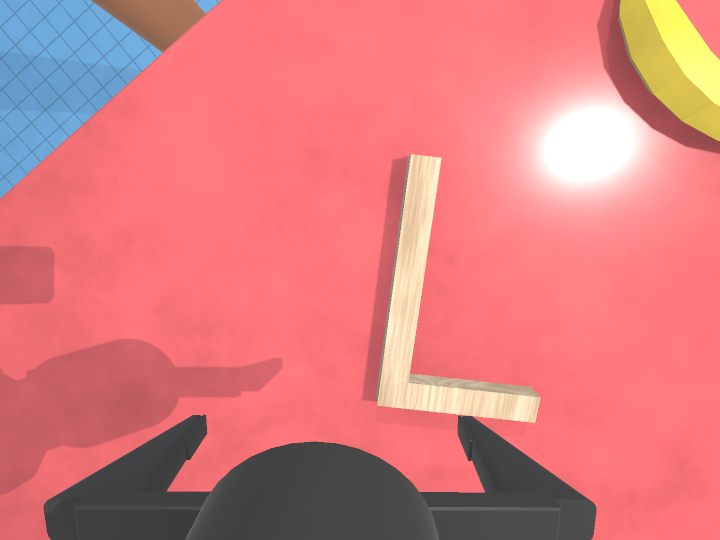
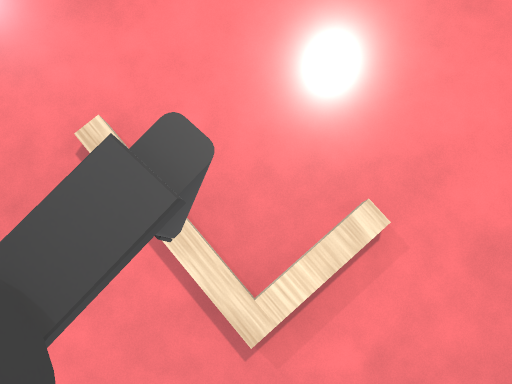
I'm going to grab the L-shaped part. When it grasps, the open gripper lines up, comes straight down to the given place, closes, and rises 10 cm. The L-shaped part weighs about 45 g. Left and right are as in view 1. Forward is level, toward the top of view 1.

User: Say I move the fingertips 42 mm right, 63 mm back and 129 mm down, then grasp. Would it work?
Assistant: No
